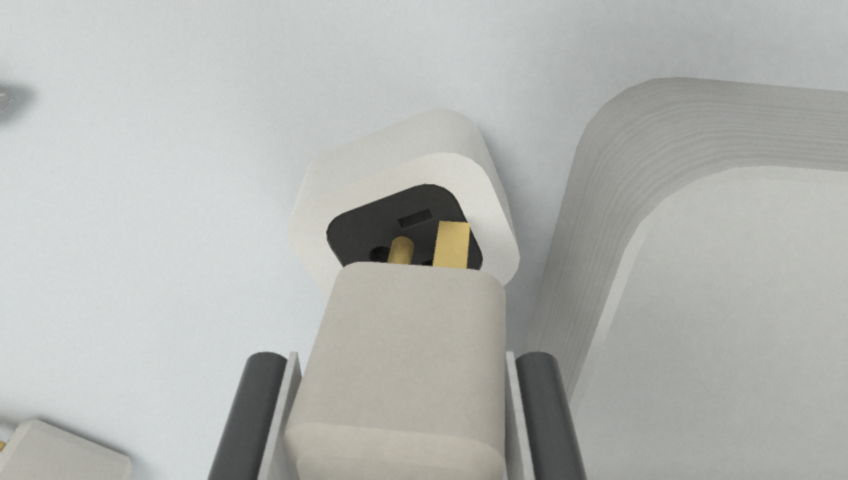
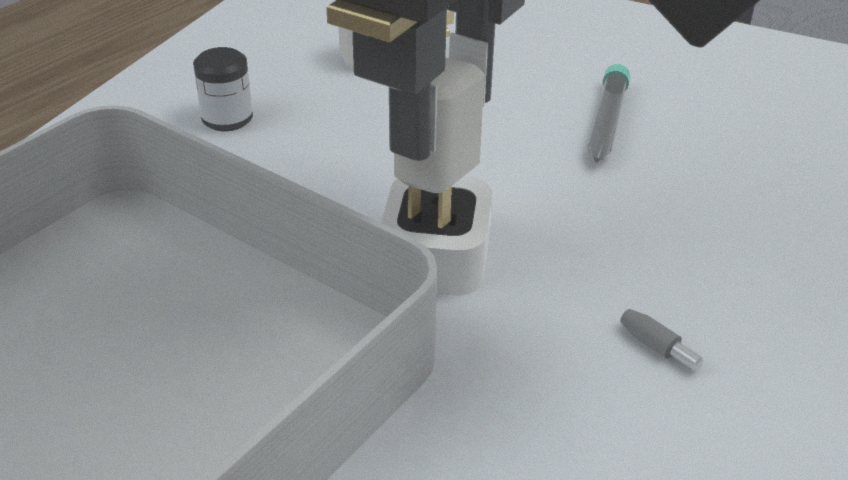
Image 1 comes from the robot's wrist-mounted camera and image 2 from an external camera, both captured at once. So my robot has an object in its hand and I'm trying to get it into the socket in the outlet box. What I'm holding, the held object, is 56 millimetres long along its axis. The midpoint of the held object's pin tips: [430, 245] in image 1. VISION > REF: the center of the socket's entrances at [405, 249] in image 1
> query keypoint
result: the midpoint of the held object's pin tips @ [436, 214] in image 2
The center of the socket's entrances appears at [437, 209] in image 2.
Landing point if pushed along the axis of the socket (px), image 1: [430, 239]
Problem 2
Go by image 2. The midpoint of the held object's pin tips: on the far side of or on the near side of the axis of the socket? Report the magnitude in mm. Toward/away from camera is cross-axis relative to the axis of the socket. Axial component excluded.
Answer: 6.0 mm to the near side
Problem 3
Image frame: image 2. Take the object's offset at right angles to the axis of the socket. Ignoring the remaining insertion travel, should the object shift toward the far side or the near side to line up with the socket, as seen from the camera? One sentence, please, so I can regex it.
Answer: It should shift toward the far side.
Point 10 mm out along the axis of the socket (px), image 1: [404, 277]
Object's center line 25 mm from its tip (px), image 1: [416, 332]
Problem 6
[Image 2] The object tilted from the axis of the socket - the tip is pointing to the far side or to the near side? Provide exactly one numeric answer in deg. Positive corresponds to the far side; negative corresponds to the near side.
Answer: -7
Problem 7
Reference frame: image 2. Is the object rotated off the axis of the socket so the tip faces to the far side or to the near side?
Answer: Near side
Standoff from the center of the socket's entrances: 2.3 mm
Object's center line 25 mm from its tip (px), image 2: [437, 153]
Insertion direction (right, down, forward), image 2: [-0.01, 0.78, 0.62]
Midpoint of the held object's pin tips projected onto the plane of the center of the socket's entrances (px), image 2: [436, 219]
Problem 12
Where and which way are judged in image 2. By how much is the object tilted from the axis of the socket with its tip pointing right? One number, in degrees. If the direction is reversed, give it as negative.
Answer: 0
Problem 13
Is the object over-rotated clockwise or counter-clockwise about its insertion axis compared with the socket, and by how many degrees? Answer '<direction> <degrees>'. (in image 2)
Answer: clockwise 23
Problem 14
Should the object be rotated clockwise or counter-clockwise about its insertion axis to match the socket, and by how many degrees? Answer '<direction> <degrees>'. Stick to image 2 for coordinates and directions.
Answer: counter-clockwise 23
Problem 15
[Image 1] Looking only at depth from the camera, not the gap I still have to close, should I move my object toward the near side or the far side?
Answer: Toward the far side.
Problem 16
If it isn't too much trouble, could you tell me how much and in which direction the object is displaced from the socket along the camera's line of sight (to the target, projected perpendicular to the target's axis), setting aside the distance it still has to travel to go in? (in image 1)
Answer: 2.8 mm toward the camera
